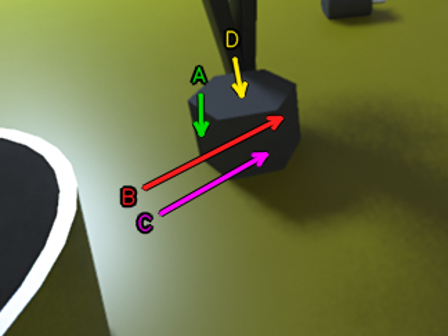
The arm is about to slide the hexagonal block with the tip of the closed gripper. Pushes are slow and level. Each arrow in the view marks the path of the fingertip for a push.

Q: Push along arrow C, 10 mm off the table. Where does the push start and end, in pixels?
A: From [161, 213] to [265, 154]

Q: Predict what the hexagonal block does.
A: It slides, and turns counterclockwise by about 35° (seen from above).
